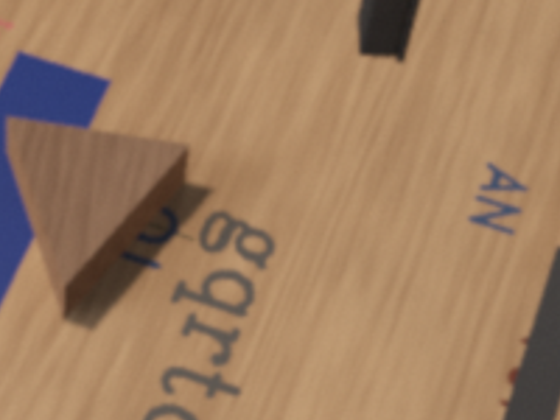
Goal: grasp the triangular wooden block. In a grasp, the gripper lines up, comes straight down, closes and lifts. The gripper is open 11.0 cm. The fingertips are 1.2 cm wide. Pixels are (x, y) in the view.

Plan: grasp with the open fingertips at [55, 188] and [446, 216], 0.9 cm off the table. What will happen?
A finger hits the triangular wooden block on the way in.
